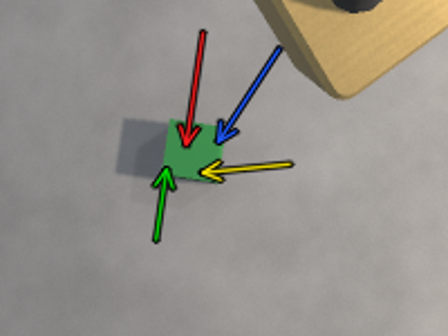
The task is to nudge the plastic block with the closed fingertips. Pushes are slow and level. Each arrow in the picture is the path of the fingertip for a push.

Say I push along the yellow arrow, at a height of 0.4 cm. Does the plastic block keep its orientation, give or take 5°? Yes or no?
No

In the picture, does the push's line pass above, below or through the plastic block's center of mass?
Below it

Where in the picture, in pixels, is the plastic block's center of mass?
(194, 152)

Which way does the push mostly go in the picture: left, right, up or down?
left

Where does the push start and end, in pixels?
From (290, 164) to (202, 172)
